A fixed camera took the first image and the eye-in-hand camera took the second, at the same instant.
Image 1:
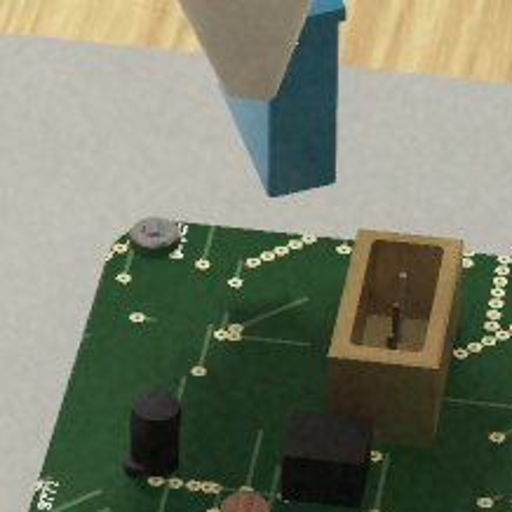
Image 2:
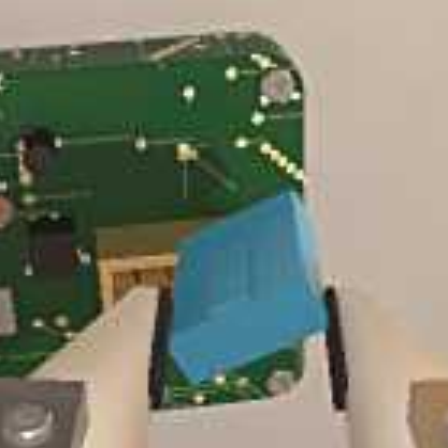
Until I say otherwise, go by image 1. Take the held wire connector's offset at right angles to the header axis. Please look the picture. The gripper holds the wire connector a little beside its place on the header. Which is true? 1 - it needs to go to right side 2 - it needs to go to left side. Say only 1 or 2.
1

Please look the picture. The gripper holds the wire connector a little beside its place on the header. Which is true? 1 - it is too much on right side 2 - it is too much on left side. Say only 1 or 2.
2

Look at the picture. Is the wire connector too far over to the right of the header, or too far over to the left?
left

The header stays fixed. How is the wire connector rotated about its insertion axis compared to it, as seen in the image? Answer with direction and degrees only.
counterclockwise 26.4 degrees

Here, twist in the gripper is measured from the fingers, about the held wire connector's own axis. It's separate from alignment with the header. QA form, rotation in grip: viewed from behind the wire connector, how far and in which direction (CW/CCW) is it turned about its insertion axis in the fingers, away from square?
27.8° CCW

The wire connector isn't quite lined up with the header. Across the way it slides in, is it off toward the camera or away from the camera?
away

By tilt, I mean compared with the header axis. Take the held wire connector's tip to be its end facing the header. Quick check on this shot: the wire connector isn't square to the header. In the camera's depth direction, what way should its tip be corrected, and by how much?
Toward the camera, 9.5°

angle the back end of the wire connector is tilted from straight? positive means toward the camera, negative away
+9.5°

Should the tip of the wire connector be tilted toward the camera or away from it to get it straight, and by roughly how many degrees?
Toward the camera, 9.5°
